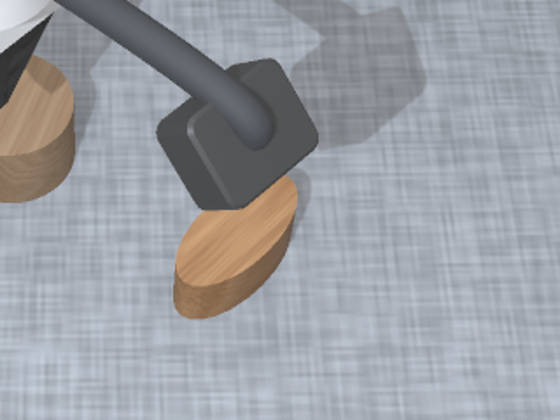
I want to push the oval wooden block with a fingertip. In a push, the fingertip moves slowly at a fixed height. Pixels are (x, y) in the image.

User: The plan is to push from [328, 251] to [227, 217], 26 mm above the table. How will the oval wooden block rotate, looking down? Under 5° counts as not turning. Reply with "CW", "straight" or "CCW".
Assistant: CCW
